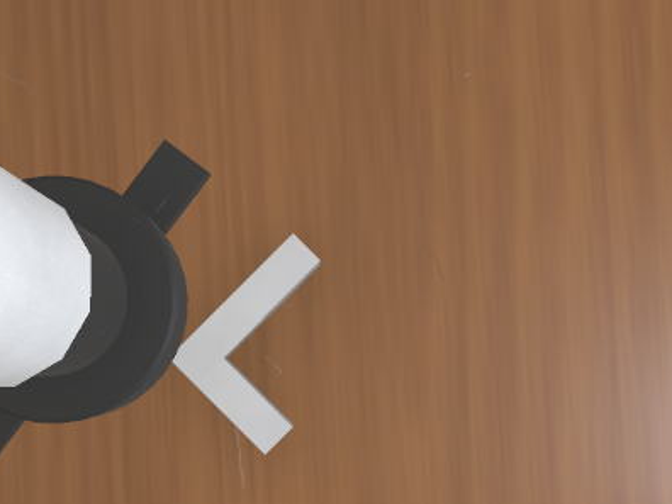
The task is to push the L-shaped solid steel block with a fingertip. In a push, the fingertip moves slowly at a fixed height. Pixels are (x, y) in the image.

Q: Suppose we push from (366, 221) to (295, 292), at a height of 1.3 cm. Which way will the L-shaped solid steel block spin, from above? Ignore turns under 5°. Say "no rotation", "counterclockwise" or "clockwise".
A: no rotation
